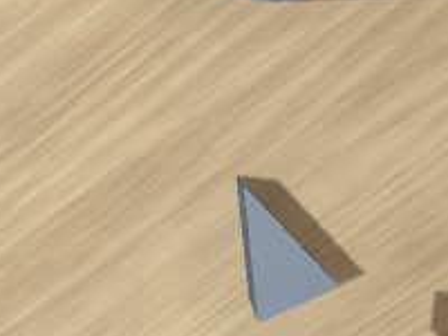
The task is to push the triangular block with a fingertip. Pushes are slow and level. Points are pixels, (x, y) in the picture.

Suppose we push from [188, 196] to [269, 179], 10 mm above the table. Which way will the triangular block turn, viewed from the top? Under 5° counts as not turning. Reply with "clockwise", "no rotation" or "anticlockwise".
clockwise
